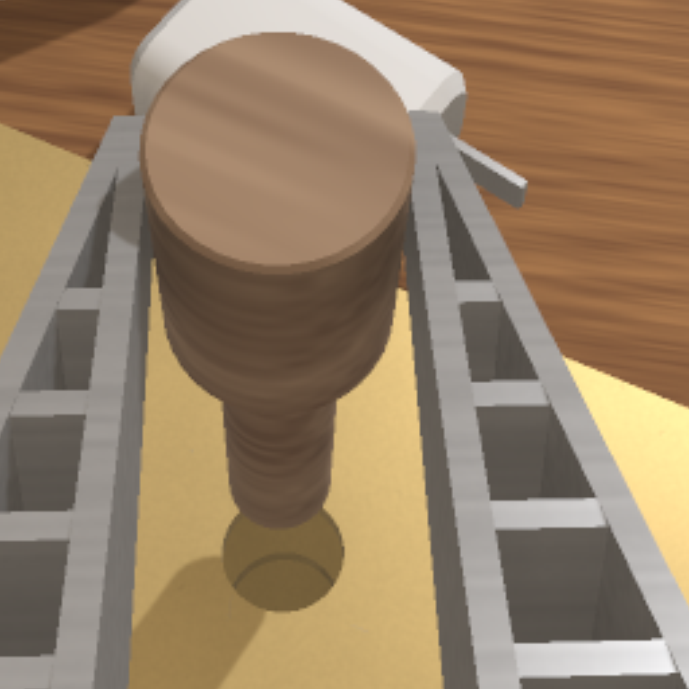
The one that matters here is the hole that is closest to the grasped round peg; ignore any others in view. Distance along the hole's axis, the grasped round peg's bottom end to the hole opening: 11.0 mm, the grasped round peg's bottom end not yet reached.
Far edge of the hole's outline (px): [281, 494]
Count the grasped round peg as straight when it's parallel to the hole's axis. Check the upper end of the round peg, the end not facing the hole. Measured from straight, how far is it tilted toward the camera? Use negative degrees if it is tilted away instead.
3°
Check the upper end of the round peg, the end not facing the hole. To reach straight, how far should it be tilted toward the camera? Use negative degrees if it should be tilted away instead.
-3°
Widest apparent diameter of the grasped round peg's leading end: 82 px
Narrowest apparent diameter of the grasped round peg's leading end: 79 px
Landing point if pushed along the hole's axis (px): [280, 517]
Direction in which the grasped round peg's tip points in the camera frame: [-0.03, 0.47, 0.88]
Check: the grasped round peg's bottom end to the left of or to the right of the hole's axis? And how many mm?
0 mm
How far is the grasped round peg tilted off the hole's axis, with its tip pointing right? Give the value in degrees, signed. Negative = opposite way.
0
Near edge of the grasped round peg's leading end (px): [280, 522]
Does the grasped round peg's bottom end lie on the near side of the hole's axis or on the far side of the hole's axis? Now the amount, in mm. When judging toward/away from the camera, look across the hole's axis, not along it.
Far side, 4 mm
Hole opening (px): [283, 552]
